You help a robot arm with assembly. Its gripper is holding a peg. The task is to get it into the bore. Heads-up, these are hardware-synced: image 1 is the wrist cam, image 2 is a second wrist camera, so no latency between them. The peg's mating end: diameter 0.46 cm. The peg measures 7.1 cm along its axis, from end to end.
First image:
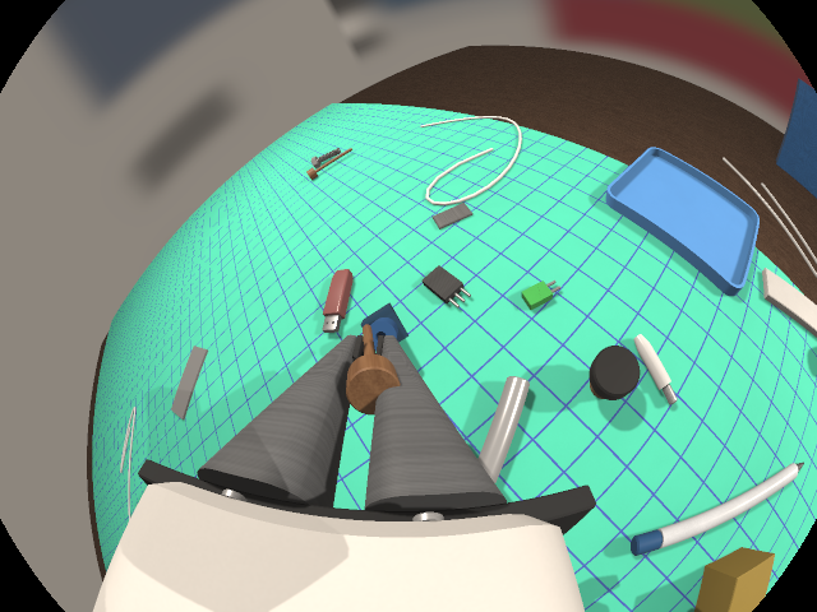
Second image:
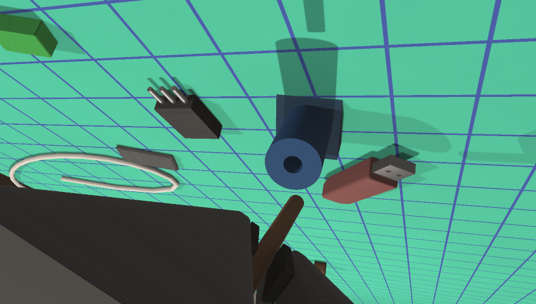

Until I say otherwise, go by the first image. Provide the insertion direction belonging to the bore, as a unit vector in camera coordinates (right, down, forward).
[-0.01, -0.04, 1.00]
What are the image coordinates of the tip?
(367, 328)
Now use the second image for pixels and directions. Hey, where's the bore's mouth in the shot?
(292, 164)
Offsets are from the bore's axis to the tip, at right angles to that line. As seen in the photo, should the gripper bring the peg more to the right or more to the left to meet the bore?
It should bring it more to the left.
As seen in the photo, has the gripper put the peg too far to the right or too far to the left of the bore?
It has put it too far to the right.
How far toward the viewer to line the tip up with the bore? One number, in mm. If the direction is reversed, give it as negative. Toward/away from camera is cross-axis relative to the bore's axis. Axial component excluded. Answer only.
+7
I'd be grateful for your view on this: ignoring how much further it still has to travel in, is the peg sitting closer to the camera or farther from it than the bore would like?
farther
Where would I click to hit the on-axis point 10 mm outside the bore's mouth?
(286, 181)
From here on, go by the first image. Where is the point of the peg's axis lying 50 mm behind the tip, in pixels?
(370, 364)
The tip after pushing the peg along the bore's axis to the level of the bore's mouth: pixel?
(369, 327)
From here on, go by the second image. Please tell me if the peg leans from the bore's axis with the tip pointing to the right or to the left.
right
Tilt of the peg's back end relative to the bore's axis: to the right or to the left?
left
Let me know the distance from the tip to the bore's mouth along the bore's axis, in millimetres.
8 mm
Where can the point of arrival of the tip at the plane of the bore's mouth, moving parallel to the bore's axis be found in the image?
(300, 188)
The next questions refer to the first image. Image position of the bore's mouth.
(380, 336)
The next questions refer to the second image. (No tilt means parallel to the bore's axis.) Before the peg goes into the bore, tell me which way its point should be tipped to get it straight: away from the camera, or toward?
Toward
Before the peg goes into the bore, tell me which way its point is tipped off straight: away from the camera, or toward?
Away
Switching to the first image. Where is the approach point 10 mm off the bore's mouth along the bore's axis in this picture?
(379, 339)
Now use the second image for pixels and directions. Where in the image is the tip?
(296, 202)
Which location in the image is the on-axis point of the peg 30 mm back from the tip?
(265, 251)
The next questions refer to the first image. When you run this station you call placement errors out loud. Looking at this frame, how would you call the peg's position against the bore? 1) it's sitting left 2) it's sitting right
1
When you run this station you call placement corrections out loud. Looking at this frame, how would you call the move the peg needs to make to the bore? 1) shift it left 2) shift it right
2
